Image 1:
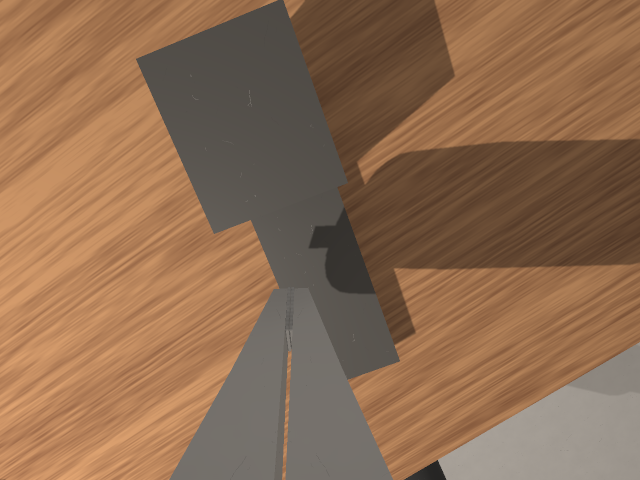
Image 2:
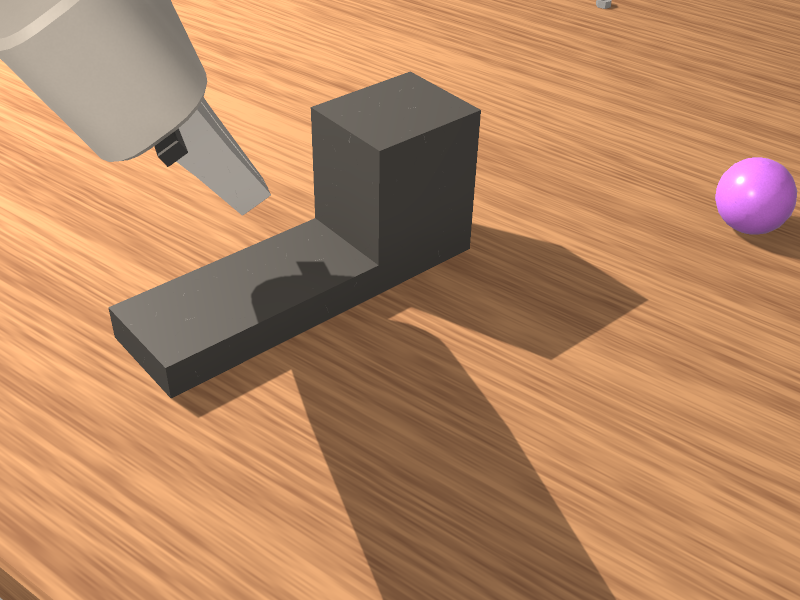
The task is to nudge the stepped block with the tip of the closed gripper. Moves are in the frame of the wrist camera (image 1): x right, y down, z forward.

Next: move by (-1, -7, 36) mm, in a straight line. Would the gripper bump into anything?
Yes

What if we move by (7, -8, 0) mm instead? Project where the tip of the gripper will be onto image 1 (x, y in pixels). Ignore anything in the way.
(309, 278)

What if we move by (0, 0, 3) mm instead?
(292, 296)

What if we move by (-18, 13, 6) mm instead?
(253, 324)

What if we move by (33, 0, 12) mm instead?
(364, 293)
